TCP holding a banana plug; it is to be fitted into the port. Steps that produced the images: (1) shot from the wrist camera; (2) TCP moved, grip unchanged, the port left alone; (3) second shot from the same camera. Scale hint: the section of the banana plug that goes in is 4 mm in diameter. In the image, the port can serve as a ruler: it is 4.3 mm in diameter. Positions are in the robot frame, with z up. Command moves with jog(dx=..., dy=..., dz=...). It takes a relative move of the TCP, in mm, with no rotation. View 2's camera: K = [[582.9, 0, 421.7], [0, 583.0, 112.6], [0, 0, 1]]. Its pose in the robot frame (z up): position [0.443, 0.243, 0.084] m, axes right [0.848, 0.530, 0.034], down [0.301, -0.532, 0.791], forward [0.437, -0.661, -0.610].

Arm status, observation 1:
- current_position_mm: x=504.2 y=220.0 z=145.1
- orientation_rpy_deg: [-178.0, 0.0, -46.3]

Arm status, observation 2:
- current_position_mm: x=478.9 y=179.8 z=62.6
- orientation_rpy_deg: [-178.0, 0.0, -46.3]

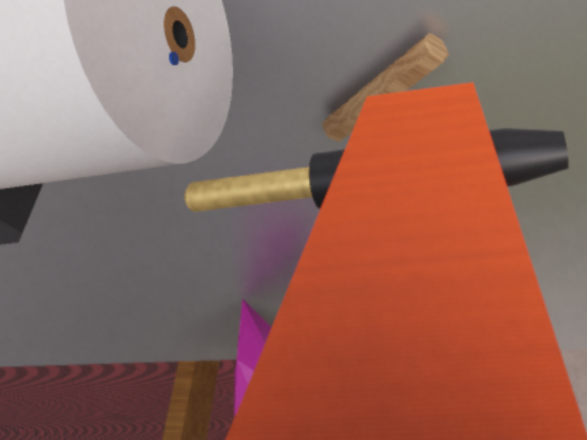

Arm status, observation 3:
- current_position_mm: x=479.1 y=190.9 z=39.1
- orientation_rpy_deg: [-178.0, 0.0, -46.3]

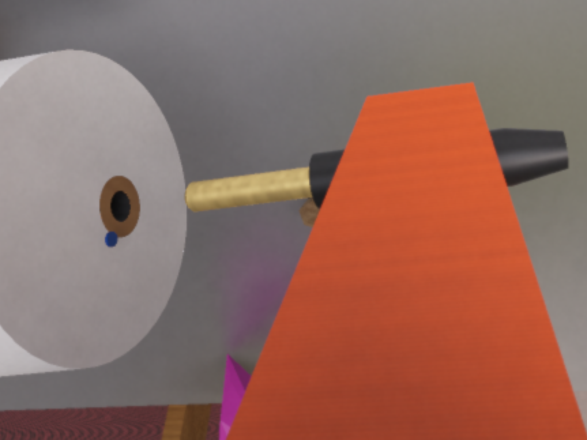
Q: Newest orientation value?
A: [-178.0, 0.0, -46.3]
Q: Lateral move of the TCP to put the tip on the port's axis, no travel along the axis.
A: jog(dx=0.0, dy=-0.1, dz=-0.1)
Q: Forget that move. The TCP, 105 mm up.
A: jog(dx=0.0, dy=0.0, dz=105.0)
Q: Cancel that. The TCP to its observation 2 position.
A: jog(dx=-0.2, dy=-11.1, dz=23.5)
